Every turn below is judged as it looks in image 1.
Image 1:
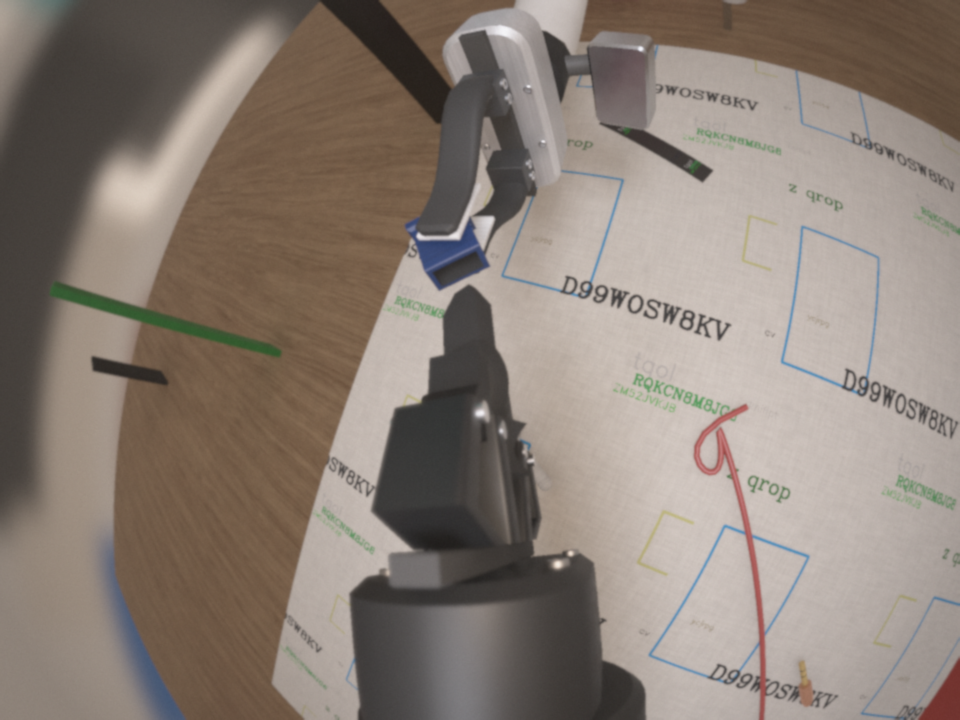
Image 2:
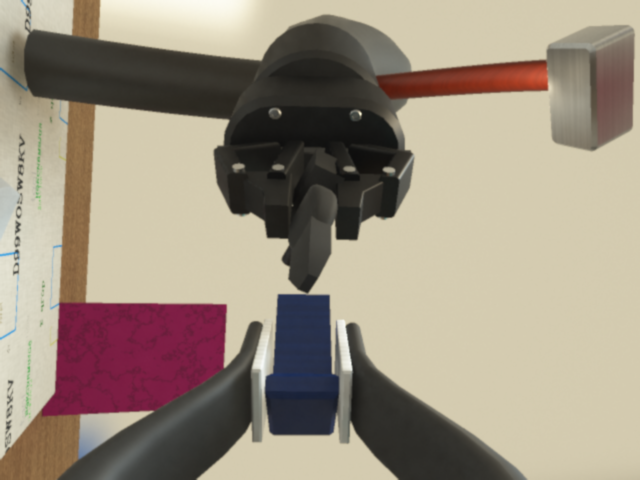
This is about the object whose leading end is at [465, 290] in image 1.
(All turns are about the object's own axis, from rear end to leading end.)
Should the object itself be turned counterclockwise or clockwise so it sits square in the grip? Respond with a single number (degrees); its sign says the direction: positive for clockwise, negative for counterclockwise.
26
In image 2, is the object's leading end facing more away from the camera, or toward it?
Toward
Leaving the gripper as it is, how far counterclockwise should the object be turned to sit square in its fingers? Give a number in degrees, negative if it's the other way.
-26
